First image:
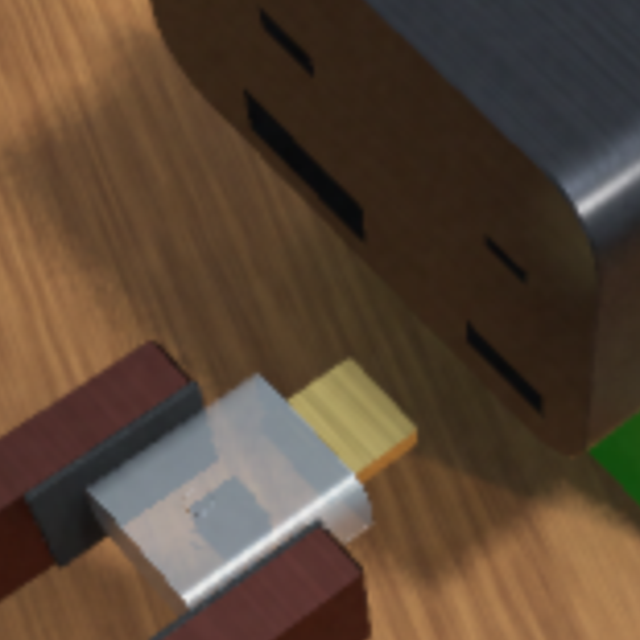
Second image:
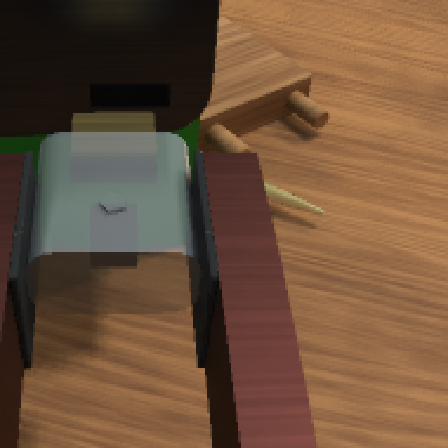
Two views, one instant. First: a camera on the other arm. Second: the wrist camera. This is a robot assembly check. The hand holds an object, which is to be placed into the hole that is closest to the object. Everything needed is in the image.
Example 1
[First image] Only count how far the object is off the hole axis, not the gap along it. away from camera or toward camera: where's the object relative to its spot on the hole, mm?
toward camera, 5 mm
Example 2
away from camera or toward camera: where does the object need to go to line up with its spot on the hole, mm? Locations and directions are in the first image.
away from camera, 5 mm
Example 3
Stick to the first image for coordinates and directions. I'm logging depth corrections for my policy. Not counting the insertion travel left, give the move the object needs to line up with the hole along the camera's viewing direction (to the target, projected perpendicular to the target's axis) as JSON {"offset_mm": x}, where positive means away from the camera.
{"offset_mm": 5}
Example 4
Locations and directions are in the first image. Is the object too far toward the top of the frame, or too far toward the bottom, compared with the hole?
Too far toward the top
